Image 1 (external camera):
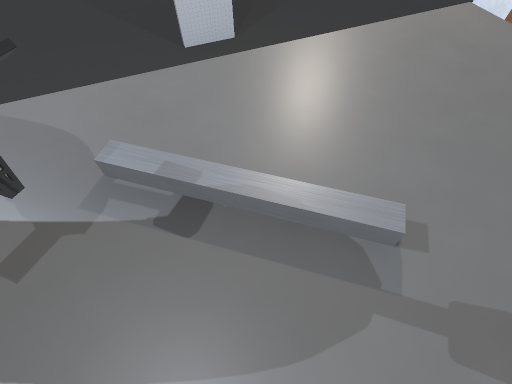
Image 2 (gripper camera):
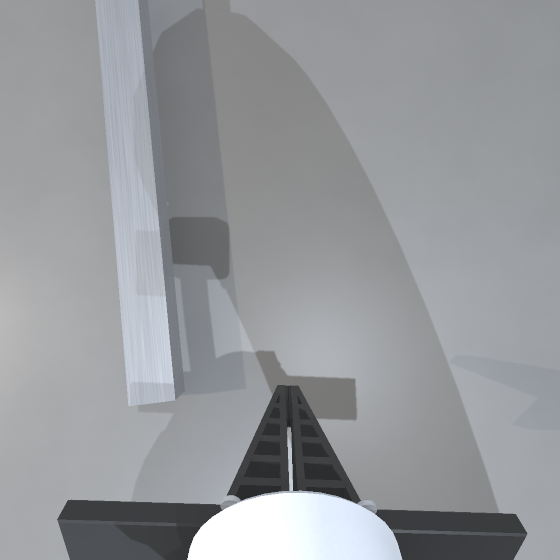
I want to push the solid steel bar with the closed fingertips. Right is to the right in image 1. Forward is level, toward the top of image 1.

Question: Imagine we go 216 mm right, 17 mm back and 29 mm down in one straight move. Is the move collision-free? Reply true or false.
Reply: true
